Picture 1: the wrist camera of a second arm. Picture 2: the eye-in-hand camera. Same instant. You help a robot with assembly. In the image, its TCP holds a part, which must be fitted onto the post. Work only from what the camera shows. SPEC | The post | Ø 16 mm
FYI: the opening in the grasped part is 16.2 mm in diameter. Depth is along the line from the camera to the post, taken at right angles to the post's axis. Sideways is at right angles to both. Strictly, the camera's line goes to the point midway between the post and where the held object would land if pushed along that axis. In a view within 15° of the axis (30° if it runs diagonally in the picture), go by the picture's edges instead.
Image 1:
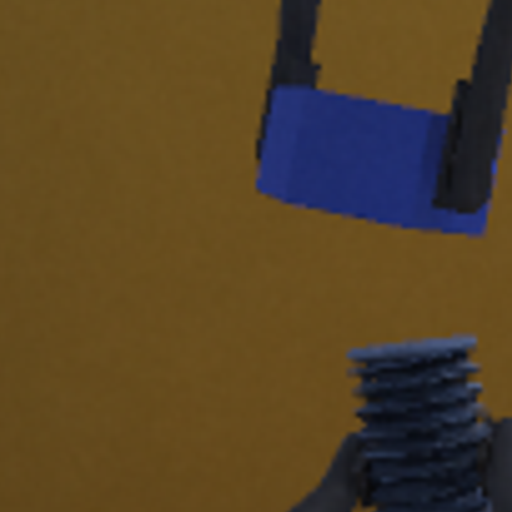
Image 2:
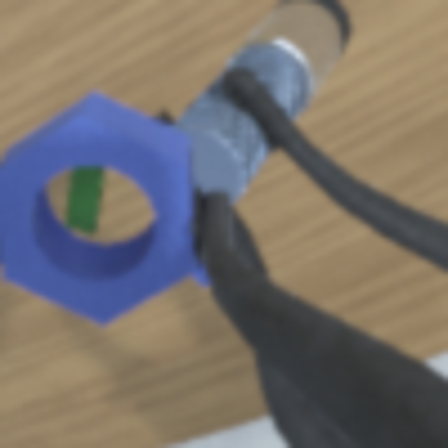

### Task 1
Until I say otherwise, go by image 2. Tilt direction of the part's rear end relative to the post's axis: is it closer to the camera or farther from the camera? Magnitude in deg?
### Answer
Closer, 16.4°
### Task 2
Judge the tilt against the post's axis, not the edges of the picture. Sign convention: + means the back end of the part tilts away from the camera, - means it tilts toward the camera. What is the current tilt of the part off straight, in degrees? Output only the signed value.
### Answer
-16.4
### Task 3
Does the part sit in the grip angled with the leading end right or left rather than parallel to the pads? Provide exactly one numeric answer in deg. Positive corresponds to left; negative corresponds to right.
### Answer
0.0
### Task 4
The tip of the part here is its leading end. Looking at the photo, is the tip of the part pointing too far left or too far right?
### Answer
It's pointing too far left.
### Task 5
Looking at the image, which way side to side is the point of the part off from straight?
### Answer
Left
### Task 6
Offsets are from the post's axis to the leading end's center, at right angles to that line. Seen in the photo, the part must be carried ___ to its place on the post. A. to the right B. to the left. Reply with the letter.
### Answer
A
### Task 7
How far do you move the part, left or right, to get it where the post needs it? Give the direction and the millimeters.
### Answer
8.3 mm right
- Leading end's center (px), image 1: x=366, y=213
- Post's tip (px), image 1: x=411, y=343
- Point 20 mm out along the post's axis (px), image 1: x=391, y=175
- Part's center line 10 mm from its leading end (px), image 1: x=382, y=135
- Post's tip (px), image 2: x=195, y=172
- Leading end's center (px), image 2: x=104, y=190
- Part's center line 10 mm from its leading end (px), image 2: x=95, y=215
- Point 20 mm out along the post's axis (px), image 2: x=148, y=230
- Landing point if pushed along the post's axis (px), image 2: x=146, y=148
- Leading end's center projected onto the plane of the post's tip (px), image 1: x=382, y=343
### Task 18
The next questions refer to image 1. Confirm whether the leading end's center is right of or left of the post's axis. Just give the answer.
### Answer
Left
